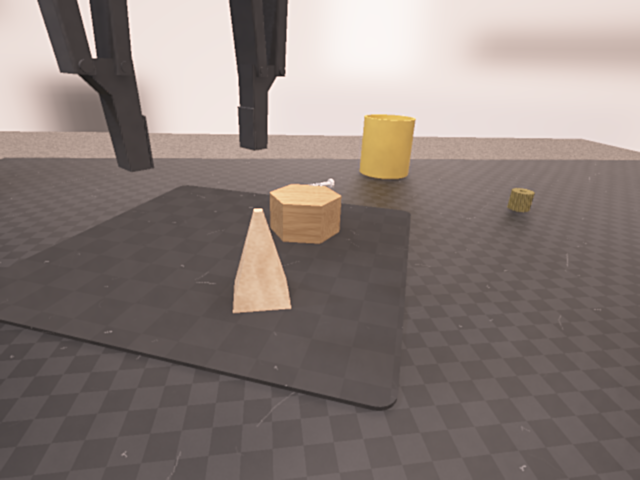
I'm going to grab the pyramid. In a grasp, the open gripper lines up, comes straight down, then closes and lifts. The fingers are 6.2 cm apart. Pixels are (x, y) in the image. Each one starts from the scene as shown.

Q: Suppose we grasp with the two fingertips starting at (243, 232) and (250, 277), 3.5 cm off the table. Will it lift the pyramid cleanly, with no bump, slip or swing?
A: Yes.

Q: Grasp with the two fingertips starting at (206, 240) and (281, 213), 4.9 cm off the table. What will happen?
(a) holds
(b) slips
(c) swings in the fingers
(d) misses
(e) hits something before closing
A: b

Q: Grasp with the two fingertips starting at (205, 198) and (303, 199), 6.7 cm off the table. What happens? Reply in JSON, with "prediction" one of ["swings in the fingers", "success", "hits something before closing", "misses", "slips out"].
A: {"prediction": "misses"}

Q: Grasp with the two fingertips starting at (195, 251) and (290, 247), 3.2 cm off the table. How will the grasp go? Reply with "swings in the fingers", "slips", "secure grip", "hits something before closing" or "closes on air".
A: secure grip

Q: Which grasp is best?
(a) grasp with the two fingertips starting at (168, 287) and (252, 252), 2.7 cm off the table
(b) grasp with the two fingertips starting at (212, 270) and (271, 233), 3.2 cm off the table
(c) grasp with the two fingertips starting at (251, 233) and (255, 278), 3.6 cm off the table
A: (c)

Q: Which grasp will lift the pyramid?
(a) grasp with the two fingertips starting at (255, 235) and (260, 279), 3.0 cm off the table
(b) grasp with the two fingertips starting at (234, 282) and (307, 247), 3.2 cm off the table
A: (a)

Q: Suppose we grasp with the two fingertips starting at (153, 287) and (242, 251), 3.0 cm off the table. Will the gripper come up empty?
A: Yes

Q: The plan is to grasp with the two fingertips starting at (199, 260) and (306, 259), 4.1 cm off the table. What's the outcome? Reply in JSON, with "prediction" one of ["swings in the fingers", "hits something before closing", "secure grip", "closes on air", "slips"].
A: {"prediction": "closes on air"}

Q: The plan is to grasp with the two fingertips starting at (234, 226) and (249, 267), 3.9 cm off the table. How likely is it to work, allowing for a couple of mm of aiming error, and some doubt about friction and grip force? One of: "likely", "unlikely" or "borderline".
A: likely
